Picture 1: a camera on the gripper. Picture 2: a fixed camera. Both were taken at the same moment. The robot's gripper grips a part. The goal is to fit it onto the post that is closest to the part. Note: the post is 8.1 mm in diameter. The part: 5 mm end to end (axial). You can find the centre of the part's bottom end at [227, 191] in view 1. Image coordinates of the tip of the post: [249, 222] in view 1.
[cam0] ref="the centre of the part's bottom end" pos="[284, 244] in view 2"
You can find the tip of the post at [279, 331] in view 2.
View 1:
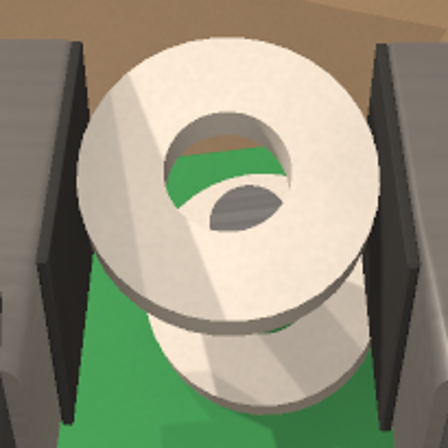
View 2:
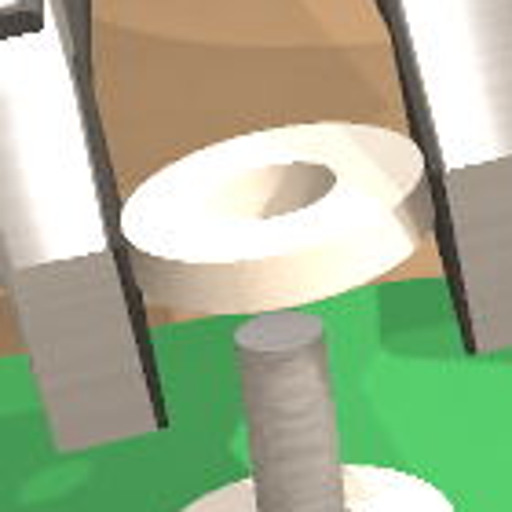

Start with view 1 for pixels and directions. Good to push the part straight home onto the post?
No. Tilt the part's tail end 5.0° left, pivoting on its bottom. Move the part 1 mm right. Then push it straight on.
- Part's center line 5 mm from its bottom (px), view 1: [227, 172]
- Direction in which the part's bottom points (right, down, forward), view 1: [0.03, 0.50, 0.87]
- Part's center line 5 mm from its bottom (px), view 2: [273, 195]
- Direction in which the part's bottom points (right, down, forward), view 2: [0.15, 0.91, 0.39]
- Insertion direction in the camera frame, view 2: [0.06, 0.92, 0.39]
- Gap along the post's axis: 9 mm
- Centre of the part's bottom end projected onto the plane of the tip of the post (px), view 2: [295, 329]
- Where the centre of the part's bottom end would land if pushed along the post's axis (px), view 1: [234, 222]
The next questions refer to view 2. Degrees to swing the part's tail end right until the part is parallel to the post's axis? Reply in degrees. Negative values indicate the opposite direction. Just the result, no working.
5.2
